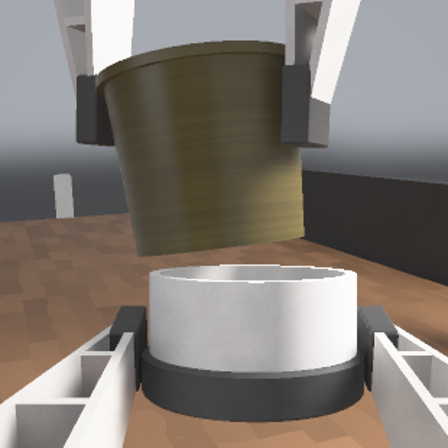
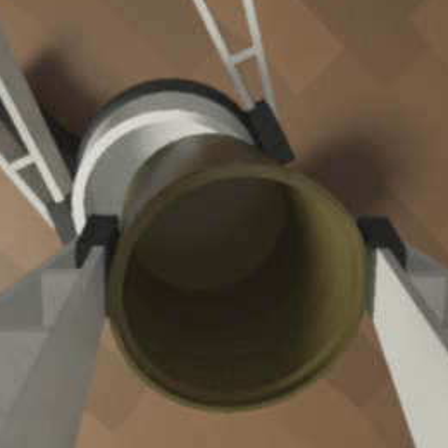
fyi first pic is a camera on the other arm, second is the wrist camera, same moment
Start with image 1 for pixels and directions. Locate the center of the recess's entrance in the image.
(252, 272)
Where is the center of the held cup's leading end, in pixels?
(221, 246)
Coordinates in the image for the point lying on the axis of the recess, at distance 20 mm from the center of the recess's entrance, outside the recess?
(252, 174)
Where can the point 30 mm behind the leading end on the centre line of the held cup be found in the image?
(203, 103)
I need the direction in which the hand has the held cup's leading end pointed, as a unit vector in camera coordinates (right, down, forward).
[0.12, 0.99, 0.01]
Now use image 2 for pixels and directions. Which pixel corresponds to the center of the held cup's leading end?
(206, 214)
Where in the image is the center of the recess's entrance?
(171, 205)
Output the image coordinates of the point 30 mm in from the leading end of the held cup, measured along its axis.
(233, 276)
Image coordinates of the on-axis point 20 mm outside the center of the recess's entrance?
(171, 246)
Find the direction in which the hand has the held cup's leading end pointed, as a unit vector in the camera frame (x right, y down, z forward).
[-0.16, -0.21, 0.96]
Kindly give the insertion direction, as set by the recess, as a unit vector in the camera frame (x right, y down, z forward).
[-0.04, -0.26, 0.97]
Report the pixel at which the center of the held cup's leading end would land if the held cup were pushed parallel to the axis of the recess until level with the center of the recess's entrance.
(204, 204)
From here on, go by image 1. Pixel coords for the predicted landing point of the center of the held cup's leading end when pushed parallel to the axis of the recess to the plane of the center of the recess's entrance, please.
(221, 271)
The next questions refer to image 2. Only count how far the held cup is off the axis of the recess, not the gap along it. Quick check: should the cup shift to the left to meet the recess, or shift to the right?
It should shift to the left.
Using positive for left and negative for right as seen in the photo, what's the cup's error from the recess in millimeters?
-7.1 mm
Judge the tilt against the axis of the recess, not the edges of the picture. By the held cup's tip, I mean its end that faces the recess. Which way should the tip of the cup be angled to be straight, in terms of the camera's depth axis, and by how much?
Toward the camera, 2.3°
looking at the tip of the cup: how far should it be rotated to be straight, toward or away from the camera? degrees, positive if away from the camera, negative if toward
-2.3°
